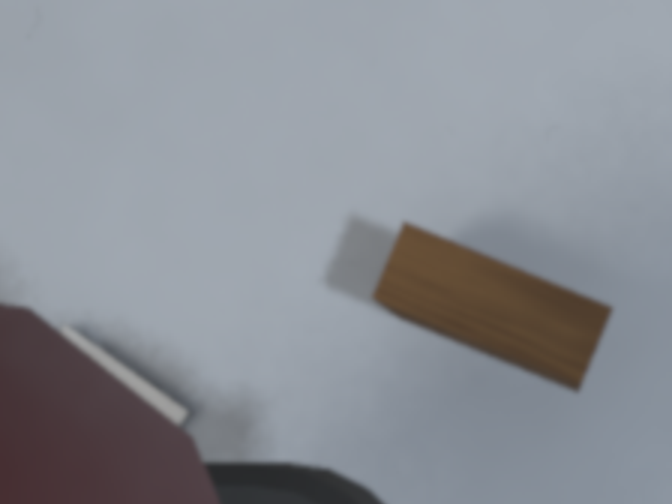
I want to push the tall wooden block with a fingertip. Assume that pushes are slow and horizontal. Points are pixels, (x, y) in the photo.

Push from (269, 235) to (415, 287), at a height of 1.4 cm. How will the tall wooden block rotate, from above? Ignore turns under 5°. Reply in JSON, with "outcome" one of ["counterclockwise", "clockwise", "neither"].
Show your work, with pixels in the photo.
In the photo, it goes mostly right.
The center of mass is at (497, 312). Projected to the push's height, it's at (499, 318).
The push's line passes through the center of mass.
Pushing right, through the center of mass, slides it with almost no turn.
Answer: {"outcome": "neither"}
